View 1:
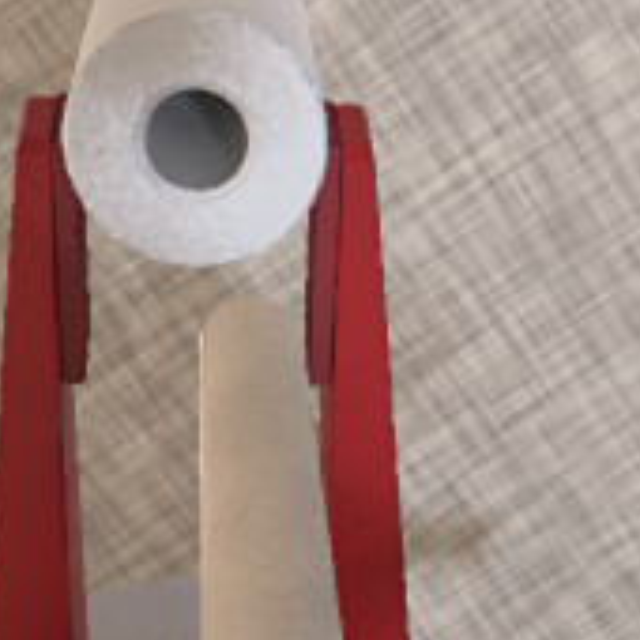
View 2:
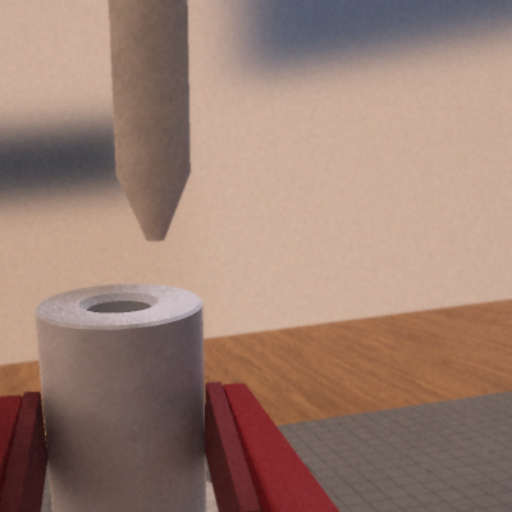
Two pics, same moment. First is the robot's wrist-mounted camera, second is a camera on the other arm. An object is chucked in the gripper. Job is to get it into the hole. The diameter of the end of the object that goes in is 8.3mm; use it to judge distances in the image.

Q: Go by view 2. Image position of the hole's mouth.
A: (118, 302)
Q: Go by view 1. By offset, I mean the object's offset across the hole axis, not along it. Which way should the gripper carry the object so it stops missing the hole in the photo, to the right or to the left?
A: It should carry it to the left.
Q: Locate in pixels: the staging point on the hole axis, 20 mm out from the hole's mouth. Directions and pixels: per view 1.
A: (194, 217)
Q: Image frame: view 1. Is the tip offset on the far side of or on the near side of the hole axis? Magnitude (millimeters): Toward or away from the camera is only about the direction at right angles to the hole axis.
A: Far side, 11.5 mm
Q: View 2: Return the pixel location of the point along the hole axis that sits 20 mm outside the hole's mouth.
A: (110, 150)
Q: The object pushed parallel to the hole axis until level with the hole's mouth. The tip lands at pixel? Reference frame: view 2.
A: (158, 324)
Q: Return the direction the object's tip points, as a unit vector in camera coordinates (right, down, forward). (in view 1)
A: [-0.11, -0.47, 0.87]
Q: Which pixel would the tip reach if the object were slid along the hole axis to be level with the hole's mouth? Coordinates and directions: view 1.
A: (248, 271)
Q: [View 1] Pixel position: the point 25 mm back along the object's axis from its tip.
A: (258, 433)
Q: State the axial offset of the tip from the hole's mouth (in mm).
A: 10.1 mm
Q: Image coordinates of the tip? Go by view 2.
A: (155, 239)
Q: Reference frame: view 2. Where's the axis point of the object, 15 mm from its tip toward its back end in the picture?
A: (151, 103)
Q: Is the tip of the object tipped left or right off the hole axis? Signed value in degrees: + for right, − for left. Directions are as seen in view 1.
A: 0
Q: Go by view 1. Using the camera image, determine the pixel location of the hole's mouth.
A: (196, 143)
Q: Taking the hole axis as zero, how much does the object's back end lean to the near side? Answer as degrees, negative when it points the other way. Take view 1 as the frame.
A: 0
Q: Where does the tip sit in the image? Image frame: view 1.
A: (250, 311)
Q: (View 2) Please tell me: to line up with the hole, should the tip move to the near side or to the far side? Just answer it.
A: Far side
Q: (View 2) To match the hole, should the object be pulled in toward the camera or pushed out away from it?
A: Pushed out
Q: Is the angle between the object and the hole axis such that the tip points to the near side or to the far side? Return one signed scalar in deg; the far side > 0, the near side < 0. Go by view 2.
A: 0
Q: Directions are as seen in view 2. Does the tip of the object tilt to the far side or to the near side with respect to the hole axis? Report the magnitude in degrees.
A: 0 degrees
